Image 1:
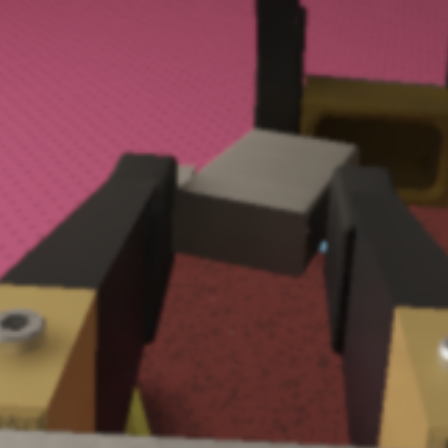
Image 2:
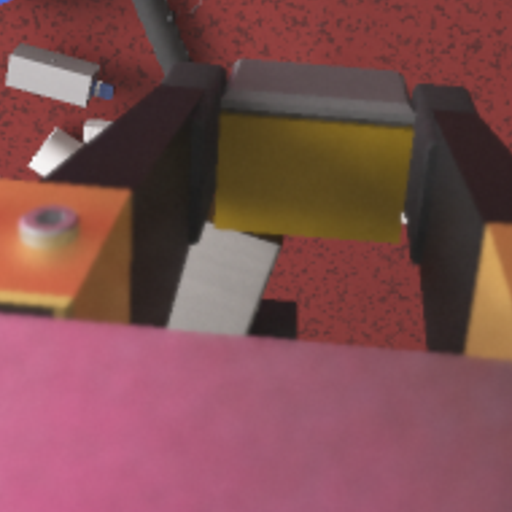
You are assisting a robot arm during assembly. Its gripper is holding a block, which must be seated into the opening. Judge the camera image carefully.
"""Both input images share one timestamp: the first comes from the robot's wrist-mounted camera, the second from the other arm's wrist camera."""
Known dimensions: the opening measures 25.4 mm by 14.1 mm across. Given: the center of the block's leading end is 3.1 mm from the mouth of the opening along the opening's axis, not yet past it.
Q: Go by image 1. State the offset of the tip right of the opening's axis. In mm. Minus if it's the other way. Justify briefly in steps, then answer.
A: Tip at (302, 163), opening at (377, 156)
Gap along the axis ≈ 3.1 mm
Pushed straight in, it lands at (302, 158)
Its miss has a component of 74.5 px left
Scale that way ≈ 5.04 px/mm
Offset = 74.5 / 5.04 = 14.8 mm
Final answer: -14.8
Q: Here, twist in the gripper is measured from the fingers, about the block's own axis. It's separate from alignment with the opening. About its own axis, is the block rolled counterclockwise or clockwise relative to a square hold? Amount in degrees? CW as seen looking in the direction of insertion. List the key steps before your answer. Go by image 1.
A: Across its tip, its midline runs from (248, 154) to (357, 173)
Square in the fingers, that would run from (248, 154) to (357, 173)
So it's rolled about 0°
Final answer: 0 deg
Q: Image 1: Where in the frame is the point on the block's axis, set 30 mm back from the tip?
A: (250, 218)
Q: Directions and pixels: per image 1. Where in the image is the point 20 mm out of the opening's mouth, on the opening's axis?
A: (384, 194)
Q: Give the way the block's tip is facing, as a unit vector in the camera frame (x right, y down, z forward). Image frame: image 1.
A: [0.29, -0.23, 0.93]
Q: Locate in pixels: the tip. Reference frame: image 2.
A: (227, 213)
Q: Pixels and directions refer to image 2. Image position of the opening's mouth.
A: (308, 208)
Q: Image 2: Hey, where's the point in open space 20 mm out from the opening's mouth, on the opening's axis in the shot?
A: (299, 305)
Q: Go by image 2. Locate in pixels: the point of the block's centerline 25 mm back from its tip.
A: (186, 325)
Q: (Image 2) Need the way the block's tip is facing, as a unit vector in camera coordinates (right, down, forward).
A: [0.34, -0.91, -0.26]
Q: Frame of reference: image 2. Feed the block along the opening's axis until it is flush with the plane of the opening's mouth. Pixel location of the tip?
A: (227, 197)
